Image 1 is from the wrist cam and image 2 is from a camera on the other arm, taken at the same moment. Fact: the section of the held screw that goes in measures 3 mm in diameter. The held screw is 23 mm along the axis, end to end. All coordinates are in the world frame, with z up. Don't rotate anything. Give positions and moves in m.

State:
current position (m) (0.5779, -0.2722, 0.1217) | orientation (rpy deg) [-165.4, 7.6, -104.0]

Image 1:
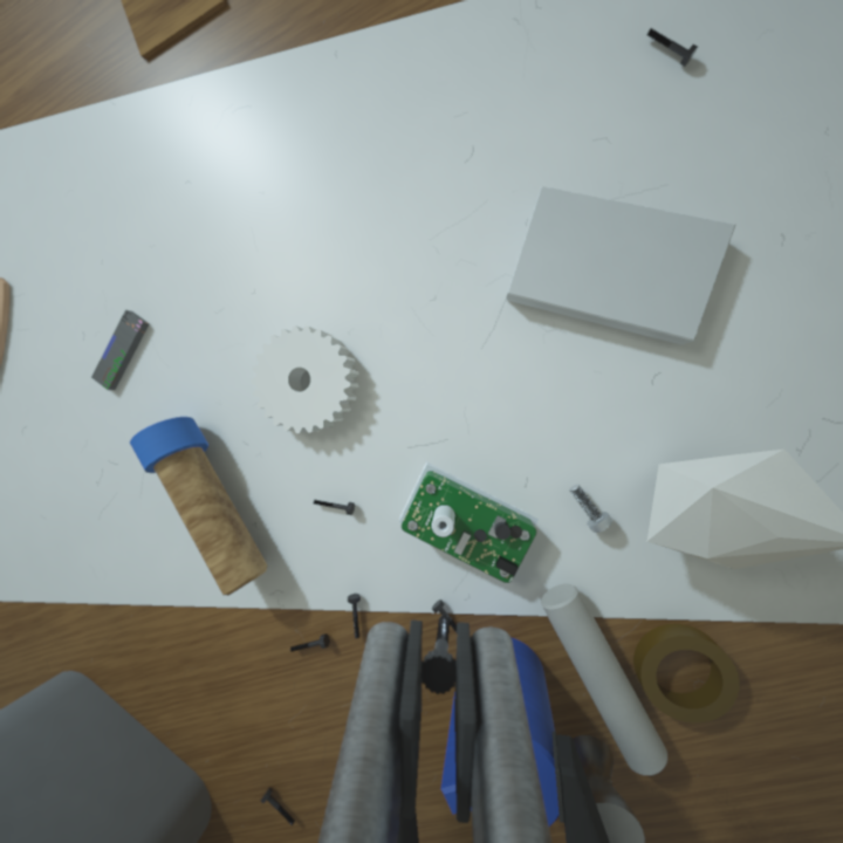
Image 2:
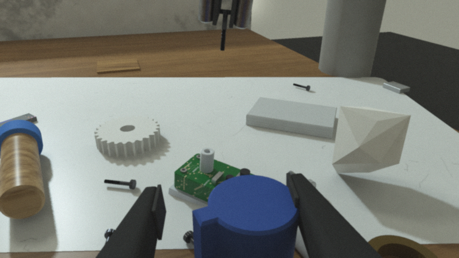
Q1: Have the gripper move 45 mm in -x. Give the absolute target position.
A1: (0.5329, -0.2722, 0.1217)
